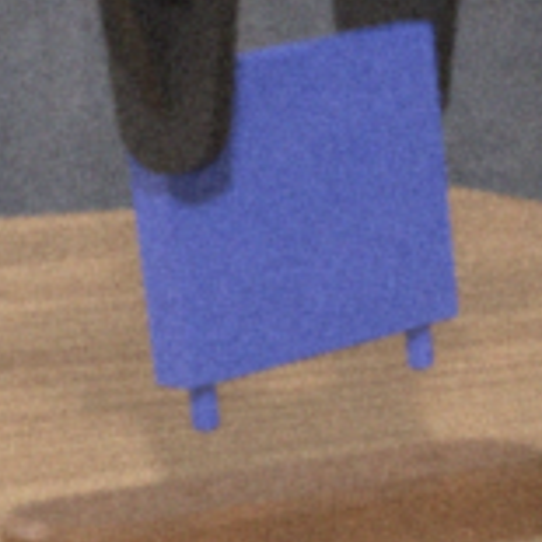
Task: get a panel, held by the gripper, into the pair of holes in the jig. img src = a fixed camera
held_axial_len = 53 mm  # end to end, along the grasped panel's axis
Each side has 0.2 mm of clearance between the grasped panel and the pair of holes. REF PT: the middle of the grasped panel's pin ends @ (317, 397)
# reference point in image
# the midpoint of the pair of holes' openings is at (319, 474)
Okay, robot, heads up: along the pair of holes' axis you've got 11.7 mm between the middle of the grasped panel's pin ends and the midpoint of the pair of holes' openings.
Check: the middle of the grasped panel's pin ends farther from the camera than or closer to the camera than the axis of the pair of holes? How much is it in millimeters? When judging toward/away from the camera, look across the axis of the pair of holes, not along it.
Unclear from this view: somewhere between 4.0 mm closer and 8.0 mm farther. I'd look again from closer, or from another side.

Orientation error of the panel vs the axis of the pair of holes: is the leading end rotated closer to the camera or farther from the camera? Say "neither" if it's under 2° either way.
Farther

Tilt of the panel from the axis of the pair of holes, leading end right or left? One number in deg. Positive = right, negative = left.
4

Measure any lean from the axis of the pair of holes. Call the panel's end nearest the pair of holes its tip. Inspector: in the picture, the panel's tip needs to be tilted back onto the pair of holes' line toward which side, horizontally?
Left

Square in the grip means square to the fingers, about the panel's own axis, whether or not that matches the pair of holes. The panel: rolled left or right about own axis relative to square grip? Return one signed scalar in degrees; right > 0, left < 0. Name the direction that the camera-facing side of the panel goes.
-16

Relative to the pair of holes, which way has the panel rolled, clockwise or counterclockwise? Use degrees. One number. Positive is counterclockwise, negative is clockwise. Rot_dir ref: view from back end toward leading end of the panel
7
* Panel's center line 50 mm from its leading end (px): (281, 66)
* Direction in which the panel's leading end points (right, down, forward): [0.10, 0.95, 0.30]
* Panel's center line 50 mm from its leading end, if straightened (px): (306, 62)
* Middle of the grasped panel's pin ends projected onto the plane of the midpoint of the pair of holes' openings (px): (319, 473)
